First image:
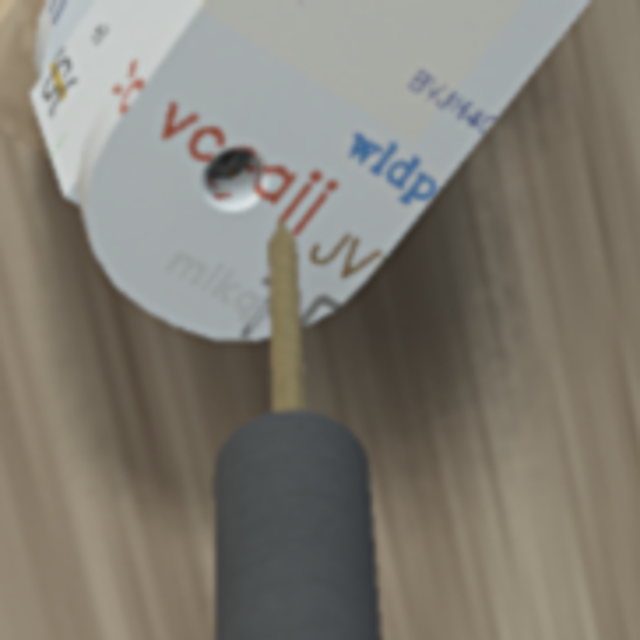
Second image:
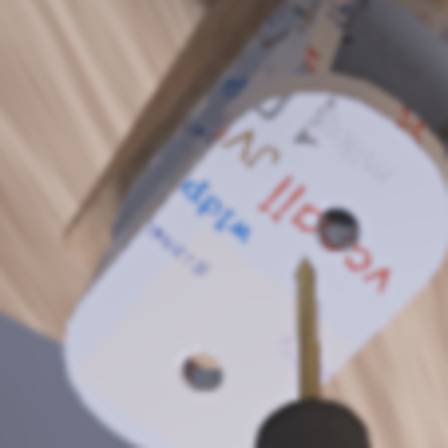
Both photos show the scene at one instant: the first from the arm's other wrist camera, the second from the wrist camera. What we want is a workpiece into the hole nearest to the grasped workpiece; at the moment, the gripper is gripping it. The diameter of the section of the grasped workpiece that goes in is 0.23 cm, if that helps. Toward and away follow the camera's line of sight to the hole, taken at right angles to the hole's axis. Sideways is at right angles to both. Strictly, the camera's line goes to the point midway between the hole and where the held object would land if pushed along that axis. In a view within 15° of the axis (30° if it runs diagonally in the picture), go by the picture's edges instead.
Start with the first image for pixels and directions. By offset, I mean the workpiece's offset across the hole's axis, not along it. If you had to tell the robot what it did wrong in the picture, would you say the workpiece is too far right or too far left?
I'd say it's too far right.

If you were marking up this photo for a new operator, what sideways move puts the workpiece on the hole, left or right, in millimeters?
Left, 2 mm

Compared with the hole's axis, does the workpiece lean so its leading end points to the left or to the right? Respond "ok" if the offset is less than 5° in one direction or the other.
right

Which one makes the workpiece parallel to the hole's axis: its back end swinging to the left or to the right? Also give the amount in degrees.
right, 11°

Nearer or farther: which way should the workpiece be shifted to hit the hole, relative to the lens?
Nearer

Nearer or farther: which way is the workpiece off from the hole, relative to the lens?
Farther
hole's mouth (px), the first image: (235, 179)
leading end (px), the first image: (281, 222)
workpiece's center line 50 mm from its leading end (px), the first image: (298, 634)
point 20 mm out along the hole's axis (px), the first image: (291, 313)
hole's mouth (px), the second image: (337, 228)
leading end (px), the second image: (304, 255)
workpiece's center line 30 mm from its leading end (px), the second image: (311, 429)
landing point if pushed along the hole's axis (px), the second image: (315, 222)
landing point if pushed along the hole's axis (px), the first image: (263, 181)
